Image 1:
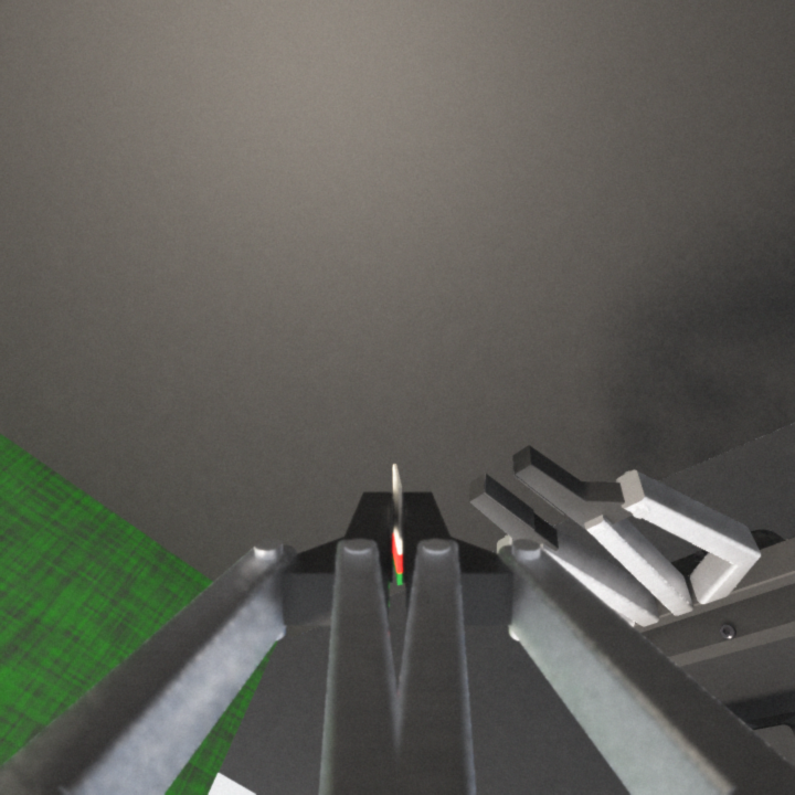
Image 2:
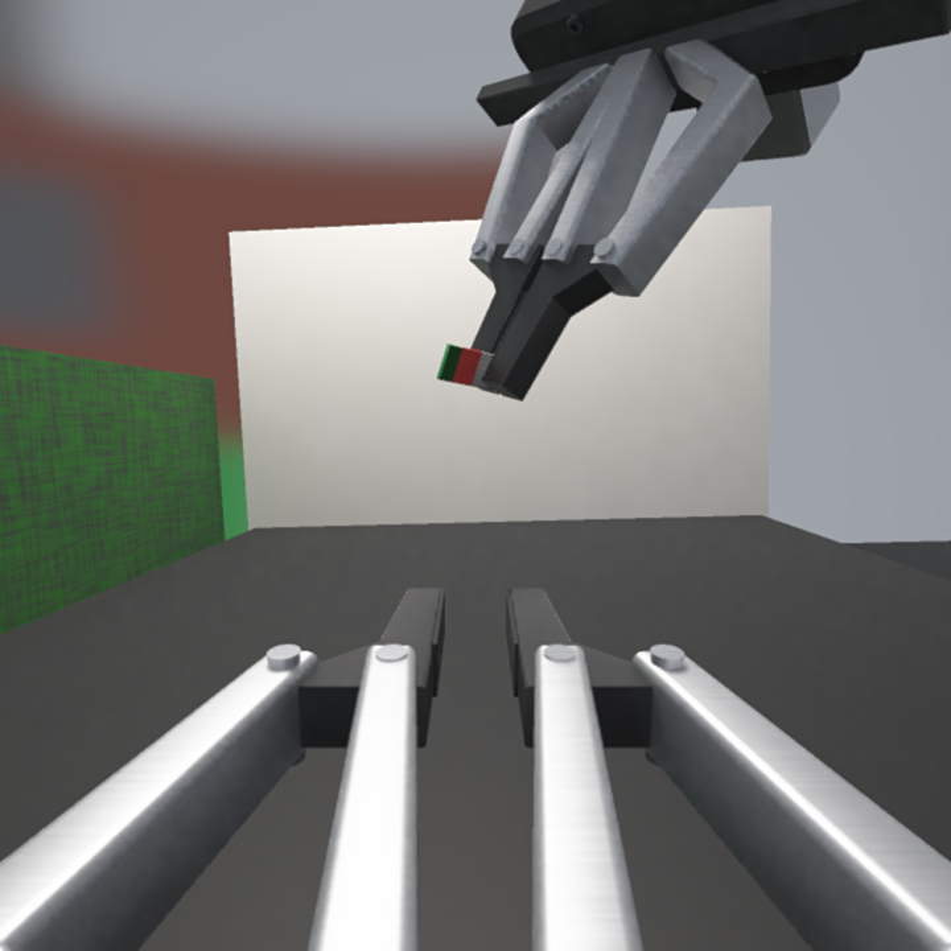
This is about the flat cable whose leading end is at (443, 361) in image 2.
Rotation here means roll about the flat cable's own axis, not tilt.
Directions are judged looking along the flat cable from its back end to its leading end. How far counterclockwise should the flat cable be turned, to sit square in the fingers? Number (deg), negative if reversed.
-8
